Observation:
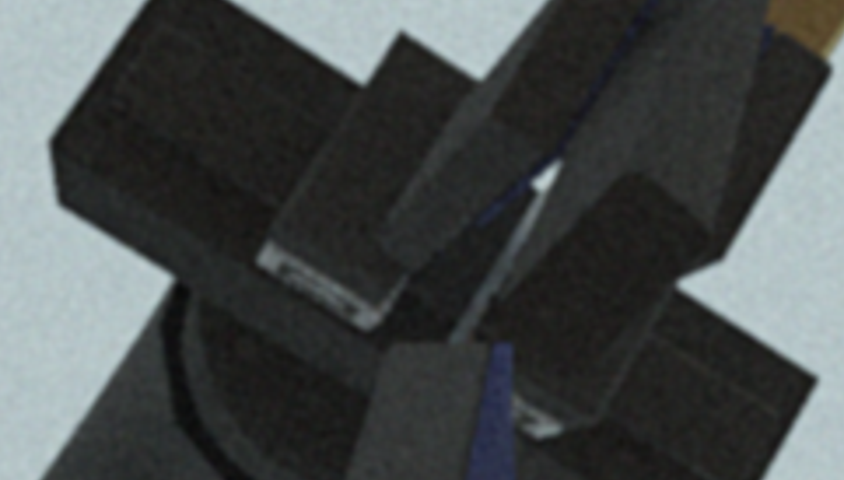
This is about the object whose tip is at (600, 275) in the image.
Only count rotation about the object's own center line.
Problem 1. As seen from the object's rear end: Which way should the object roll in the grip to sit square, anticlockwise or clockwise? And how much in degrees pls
Clockwise, 7.3 degrees

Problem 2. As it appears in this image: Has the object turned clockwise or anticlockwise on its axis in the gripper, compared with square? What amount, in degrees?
Clockwise, 7.3 degrees

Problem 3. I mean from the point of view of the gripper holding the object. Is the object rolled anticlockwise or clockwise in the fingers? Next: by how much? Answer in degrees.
Anticlockwise, 7.3 degrees

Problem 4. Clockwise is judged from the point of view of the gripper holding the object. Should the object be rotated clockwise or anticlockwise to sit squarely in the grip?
Clockwise
